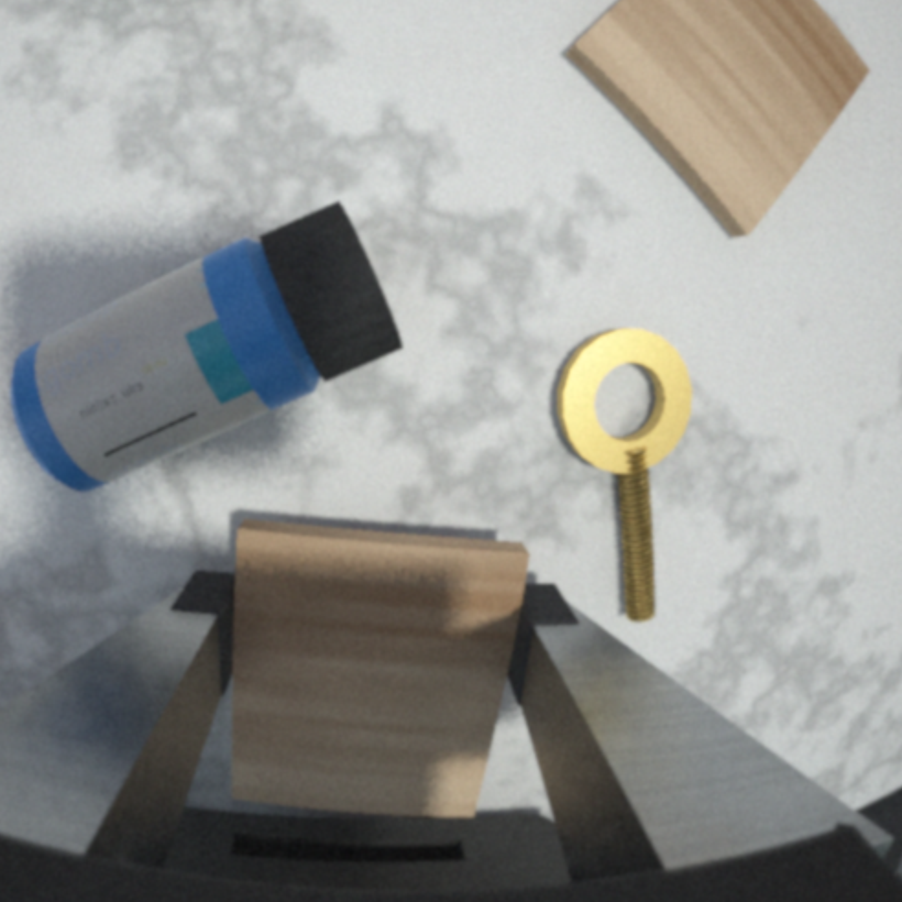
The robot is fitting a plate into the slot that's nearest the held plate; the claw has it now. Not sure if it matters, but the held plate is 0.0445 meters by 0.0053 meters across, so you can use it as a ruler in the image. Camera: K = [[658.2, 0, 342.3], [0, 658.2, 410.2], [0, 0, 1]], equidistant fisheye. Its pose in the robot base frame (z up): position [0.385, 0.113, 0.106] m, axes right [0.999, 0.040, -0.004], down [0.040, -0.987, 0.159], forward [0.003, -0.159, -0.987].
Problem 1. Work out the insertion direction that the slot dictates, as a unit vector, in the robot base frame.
[0.00, -1.00, 0.00]
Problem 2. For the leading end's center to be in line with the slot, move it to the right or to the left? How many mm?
left, 0.3 mm
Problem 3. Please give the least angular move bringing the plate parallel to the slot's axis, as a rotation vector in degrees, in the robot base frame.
[1, 0, 2]
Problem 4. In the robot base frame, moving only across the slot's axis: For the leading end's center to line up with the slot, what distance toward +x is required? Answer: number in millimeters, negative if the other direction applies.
-0.3
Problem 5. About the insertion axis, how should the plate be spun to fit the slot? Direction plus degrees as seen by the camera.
CCW 2°
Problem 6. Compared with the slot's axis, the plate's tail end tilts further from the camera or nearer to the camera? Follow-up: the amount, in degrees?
further, 1 deg
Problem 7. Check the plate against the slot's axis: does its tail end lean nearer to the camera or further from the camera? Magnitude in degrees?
further, 1 deg
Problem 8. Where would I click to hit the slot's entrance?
(348, 850)
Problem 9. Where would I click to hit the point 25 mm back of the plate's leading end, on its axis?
(366, 696)
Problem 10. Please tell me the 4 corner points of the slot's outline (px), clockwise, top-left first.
(234, 833), (461, 838), (465, 860), (230, 854)
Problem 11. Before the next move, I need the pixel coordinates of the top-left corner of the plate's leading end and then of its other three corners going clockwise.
(236, 781), (470, 799), (473, 817), (231, 798)
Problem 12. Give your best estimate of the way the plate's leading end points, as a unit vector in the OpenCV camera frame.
[-0.08, 0.99, 0.14]
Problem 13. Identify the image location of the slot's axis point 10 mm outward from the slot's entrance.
(350, 816)
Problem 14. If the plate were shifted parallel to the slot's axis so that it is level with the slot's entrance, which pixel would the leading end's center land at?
(350, 850)
